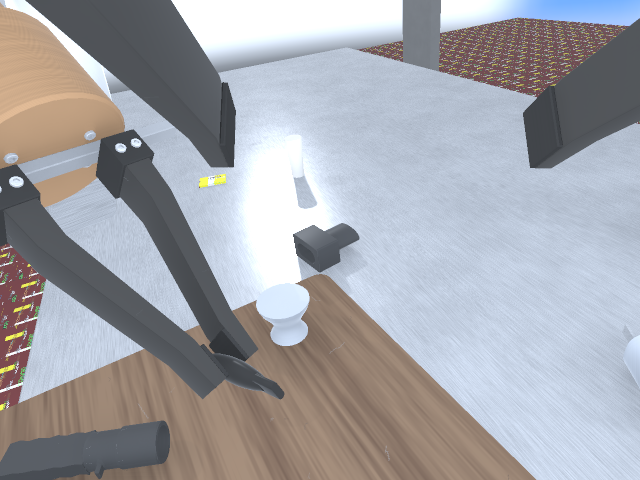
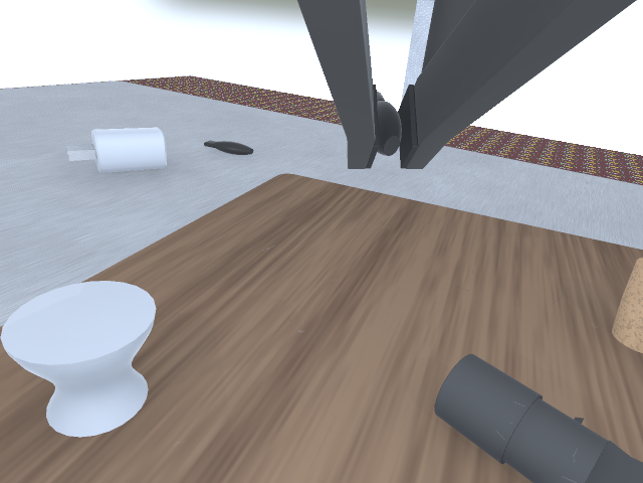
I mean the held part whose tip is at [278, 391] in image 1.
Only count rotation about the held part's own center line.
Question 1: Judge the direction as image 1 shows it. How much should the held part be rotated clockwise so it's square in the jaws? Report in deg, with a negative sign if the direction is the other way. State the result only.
19
